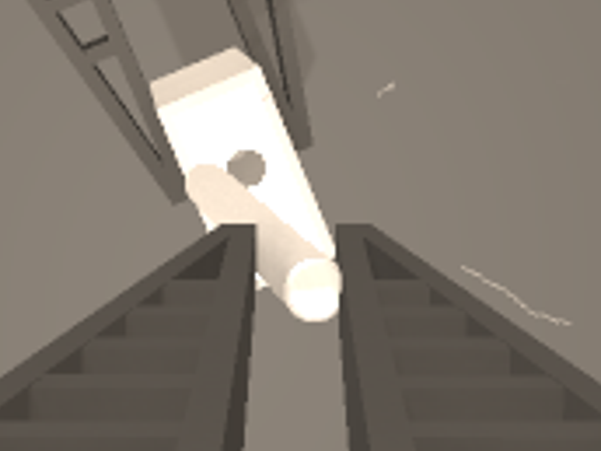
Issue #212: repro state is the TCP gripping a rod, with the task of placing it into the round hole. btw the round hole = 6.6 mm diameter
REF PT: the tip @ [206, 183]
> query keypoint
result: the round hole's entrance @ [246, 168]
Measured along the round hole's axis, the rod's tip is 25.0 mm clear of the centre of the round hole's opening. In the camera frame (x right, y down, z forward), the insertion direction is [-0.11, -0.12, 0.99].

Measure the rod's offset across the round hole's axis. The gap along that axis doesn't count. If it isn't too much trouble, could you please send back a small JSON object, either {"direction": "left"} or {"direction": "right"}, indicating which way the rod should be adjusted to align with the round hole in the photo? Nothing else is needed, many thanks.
{"direction": "right"}
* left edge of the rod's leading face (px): [187, 183]
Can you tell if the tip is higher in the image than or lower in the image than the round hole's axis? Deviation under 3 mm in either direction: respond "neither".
neither
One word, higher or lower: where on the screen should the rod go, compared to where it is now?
lower
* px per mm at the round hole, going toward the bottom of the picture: 6.1
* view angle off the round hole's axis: 9.6°
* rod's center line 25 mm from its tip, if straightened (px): [218, 213]
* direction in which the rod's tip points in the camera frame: [-0.20, -0.11, 0.97]
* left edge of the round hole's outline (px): [226, 168]
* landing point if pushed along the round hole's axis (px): [197, 159]
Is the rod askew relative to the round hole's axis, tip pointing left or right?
left
